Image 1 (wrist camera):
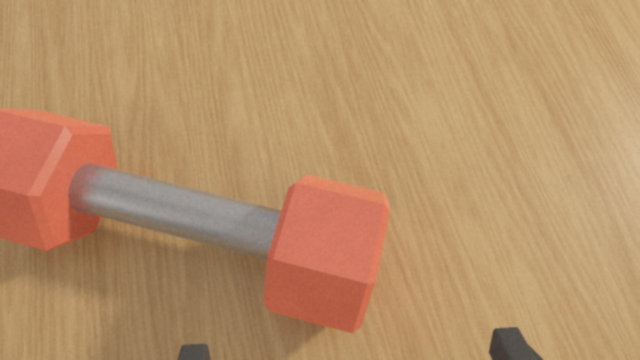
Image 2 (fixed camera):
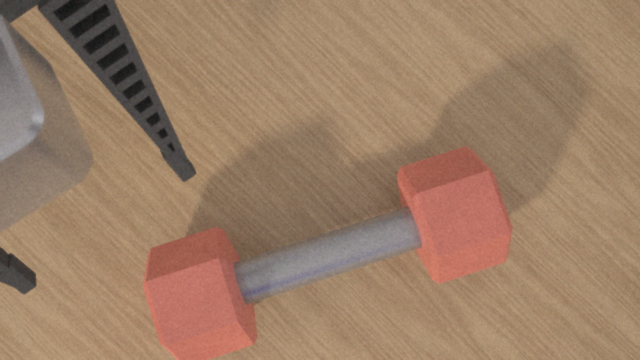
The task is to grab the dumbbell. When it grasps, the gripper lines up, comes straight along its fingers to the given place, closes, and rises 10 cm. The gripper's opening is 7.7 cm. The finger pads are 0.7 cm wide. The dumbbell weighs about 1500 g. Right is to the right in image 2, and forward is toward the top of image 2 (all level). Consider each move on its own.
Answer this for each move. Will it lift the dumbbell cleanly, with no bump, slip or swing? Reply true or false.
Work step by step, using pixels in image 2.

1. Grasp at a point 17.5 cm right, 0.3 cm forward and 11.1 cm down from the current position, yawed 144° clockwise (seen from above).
Open fingertips: (437, 285) and (476, 164)
Their height above the table: -0.9 cm
Way in: a finger hits the table at (466, 297).
Answer: false

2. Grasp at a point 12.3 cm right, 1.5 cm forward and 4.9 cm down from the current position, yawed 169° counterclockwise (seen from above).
Open fingertips: (311, 229) and (447, 168)
Their height above the table: 5.4 cm
Way in: a finger hits the dumbbell at (462, 189).
Answer: false
